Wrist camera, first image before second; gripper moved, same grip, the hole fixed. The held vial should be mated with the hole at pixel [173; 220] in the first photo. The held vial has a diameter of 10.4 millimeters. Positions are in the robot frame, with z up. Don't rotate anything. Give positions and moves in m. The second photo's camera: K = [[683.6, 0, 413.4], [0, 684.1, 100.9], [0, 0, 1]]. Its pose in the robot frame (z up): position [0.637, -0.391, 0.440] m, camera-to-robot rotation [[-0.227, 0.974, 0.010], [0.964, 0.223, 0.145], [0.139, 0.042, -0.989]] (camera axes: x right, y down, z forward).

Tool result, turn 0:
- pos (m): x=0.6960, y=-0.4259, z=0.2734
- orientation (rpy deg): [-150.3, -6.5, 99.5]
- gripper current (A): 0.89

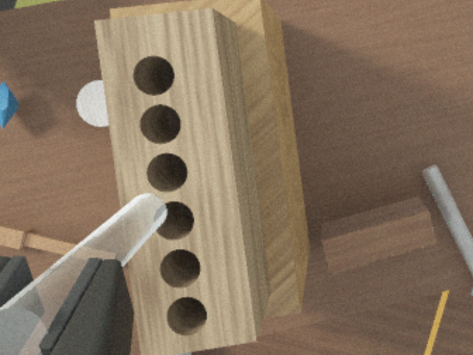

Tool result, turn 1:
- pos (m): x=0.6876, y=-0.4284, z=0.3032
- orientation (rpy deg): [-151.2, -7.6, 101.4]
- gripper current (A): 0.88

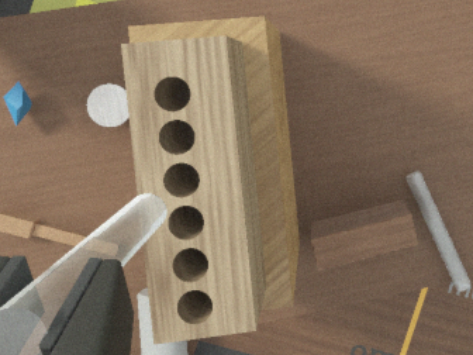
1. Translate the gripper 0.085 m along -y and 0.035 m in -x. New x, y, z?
x=0.6526, y=-0.5134, z=0.3032
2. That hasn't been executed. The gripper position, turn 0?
x=0.6960, y=-0.4259, z=0.2734
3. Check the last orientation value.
[-151.2, -7.6, 101.4]
